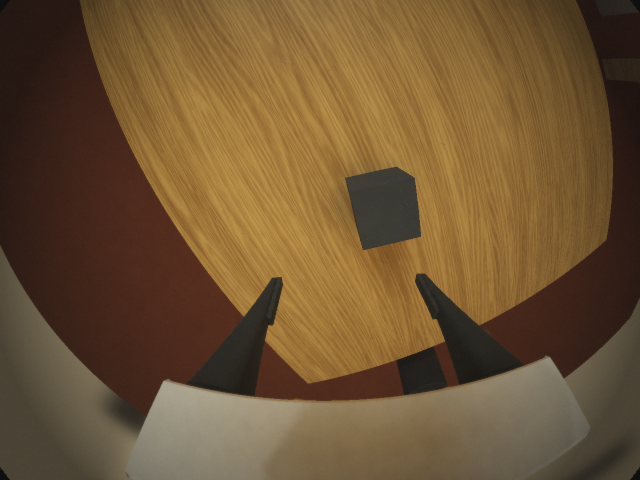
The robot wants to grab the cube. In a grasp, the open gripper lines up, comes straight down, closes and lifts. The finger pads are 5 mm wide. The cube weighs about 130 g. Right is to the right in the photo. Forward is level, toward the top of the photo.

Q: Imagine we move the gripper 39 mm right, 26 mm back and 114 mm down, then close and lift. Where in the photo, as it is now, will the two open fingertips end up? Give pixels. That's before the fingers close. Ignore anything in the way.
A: (344, 232) and (410, 231)

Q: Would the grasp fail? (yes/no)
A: yes
